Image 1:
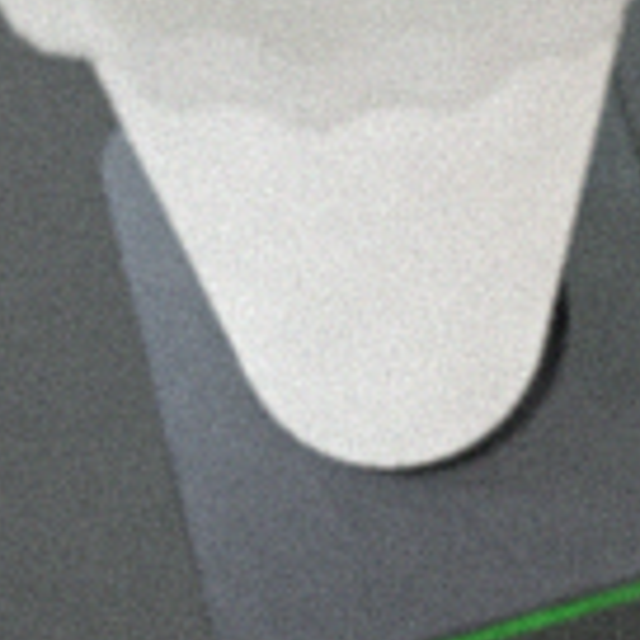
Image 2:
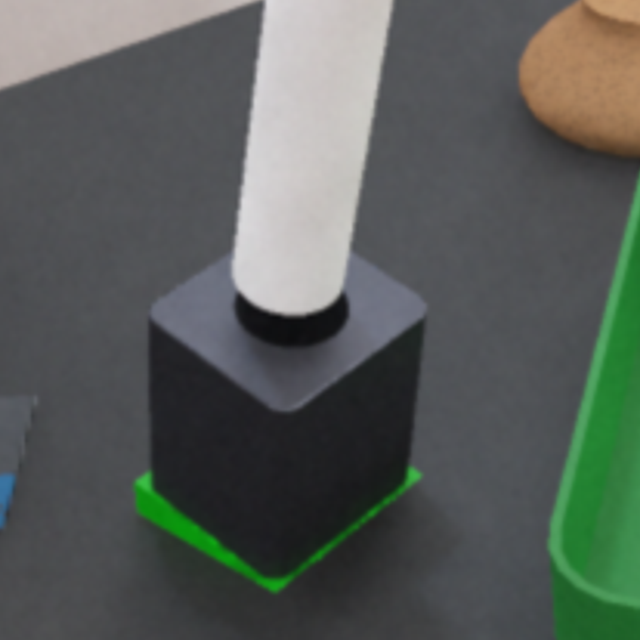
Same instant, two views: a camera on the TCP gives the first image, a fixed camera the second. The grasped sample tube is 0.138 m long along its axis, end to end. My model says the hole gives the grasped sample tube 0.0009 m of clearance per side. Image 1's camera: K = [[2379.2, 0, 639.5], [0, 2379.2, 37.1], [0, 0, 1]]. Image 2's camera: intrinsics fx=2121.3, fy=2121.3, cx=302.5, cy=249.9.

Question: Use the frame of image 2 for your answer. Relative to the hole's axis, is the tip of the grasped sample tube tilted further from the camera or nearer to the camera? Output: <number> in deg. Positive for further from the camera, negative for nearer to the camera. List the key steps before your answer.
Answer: If it were straight, the grasped sample tube would be seen about 47° from end-on
It's seen about 46° from end-on
Its rear end leans 47 - 46 = 1° nearer to the camera, so its tip points further from the camera
So: 1
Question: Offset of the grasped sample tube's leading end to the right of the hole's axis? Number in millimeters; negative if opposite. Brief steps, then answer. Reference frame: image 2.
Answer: Tip at (287, 277), hole at (291, 307)
Gap along the axis ≈ 9.3 mm
Pushed straight in, it lands at (286, 304)
Its miss has a component of 5.7 px to the left
Scale that way ≈ 4.04 px/mm
Offset = 5.7 / 4.04 = 1.4 mm
So: -1.4
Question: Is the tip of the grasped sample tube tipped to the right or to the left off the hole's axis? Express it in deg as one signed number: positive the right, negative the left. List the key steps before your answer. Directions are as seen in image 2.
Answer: Tip at (287, 277)
50 mm back along its center line: (311, 121)
If it were straight, that would be at (296, 117)
The difference has a component of 15.2 px to the right
At about 4.38 px/mm, that's 15.2 / 4.38 = 3.5 mm
Its rear end leans asin(3.5 / 50) = 4° that way, so its tip points to the left
So: -4
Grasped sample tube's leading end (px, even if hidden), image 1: (392, 313)
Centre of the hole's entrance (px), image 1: (414, 317)
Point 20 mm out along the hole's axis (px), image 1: (398, 286)
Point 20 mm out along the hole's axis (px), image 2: (295, 246)
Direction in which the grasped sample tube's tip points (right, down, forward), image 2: [-0.11, 0.72, 0.68]
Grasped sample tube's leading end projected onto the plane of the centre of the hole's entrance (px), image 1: (399, 326)
